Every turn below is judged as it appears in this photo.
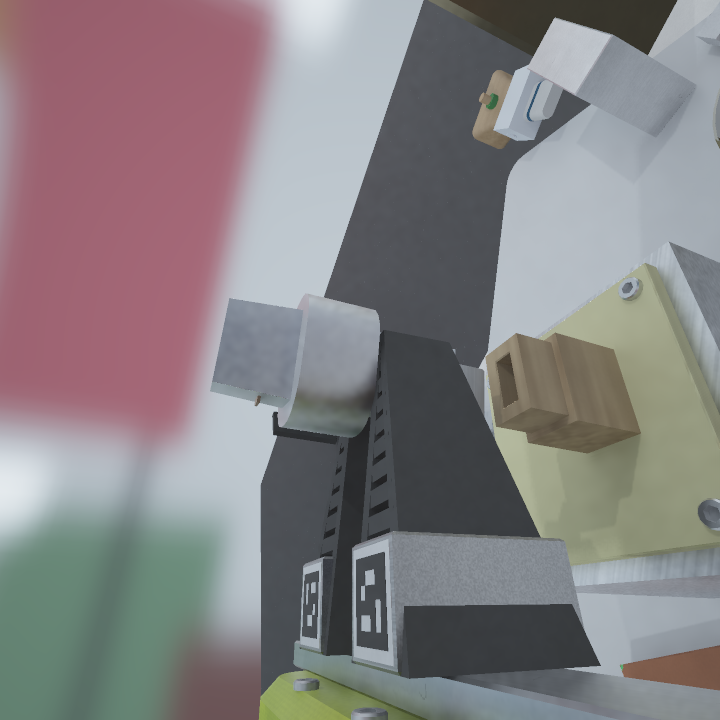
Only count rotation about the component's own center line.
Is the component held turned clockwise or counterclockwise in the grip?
clockwise
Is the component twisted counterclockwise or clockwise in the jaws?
clockwise
